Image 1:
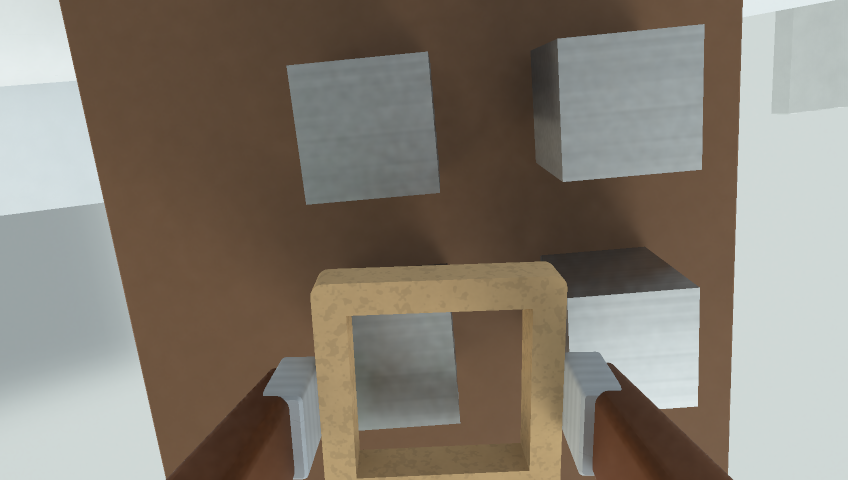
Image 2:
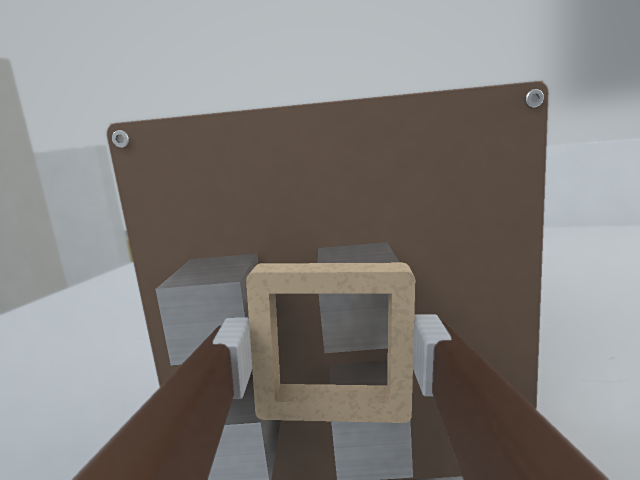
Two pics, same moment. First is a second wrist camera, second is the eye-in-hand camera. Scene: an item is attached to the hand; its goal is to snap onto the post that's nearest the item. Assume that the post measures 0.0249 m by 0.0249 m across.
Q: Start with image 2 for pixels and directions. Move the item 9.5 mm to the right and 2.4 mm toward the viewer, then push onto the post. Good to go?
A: Not yet. Tilt the item's rear end 3° to the right, pivoting on its leading end. Twist it 4° anticlockwise, as seen from its rear end. Then make that move, and guide it straight on.
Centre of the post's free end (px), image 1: (392, 371)
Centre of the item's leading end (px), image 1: (438, 373)
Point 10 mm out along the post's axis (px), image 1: (388, 396)
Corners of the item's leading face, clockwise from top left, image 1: (316, 268), (554, 260), (548, 466), (332, 476)
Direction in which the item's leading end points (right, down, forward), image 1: [-0.03, -0.25, 0.97]
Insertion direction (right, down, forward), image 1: [0.02, -0.24, 0.97]
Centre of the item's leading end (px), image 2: (332, 335)
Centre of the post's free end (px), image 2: (362, 311)
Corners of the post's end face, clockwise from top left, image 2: (316, 275), (403, 267), (407, 346), (324, 353)
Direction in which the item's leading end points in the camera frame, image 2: [0.07, -0.22, 0.97]
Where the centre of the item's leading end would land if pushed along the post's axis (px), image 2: (331, 323)
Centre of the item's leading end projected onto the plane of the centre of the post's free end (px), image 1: (438, 355)
